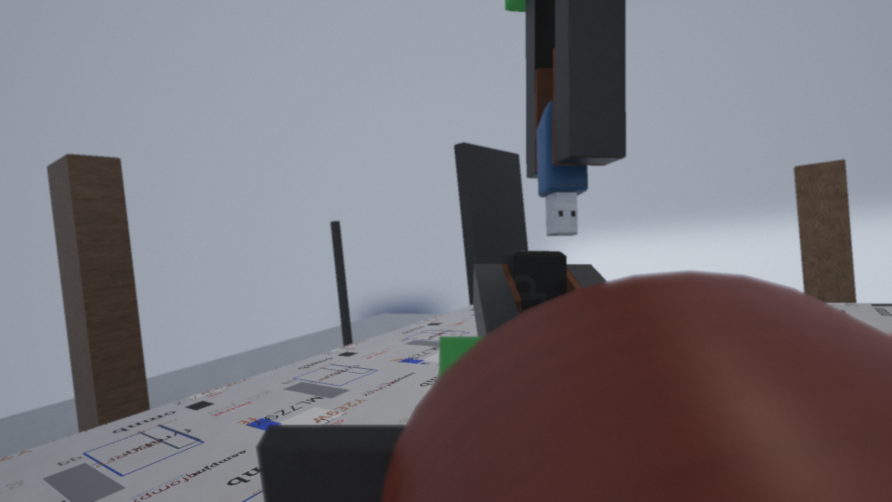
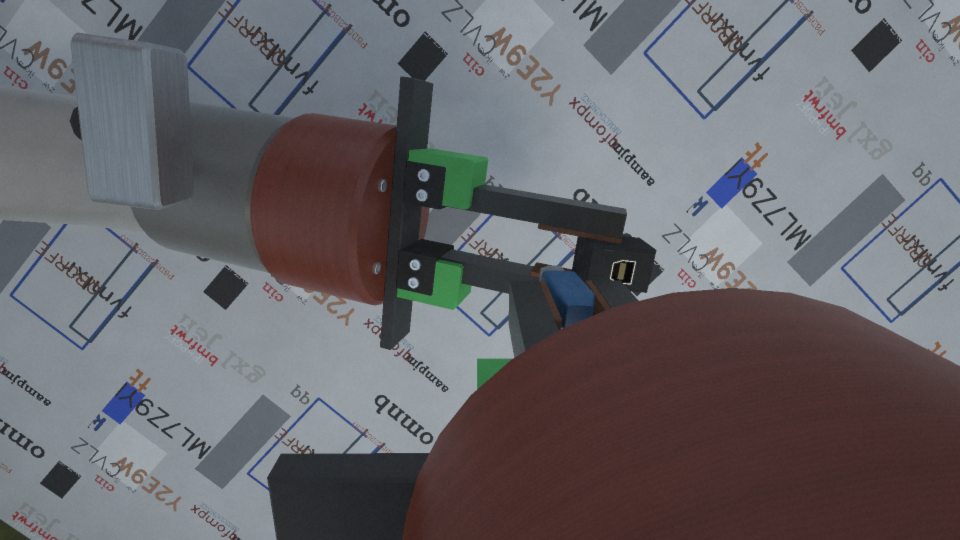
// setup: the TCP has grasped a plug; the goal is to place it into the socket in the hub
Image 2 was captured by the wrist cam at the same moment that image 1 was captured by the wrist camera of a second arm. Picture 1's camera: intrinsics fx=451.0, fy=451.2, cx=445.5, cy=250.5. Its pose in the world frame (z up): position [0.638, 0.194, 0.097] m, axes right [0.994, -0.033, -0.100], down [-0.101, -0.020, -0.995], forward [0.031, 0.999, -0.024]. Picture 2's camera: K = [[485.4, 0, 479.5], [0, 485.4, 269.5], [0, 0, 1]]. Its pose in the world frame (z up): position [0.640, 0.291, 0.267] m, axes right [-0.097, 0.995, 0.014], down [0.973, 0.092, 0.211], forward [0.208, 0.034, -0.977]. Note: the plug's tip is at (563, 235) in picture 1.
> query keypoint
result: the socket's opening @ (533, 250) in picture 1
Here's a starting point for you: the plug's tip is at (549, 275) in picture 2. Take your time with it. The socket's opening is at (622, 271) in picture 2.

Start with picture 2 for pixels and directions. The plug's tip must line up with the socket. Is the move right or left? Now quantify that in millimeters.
right, 28.2 mm
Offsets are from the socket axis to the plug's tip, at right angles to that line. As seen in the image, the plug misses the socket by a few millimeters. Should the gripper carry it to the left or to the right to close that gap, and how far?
To the right, 28.2 mm
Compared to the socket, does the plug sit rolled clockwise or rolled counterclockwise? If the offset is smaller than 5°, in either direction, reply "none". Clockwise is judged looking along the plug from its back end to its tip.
none
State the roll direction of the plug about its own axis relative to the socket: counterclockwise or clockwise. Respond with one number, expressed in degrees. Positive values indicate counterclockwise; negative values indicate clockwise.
2
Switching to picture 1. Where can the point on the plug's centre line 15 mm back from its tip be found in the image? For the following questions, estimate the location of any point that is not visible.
(562, 183)
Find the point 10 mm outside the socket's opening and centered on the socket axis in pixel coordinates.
(532, 222)
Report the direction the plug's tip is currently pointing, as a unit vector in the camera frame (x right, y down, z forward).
[0.01, 1.00, -0.07]
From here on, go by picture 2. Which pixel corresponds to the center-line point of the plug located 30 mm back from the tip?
(571, 307)
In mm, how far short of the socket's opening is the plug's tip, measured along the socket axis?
4.9 mm
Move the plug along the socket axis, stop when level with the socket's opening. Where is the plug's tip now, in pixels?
(547, 271)
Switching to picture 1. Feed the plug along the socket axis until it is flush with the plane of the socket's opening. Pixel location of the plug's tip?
(563, 252)
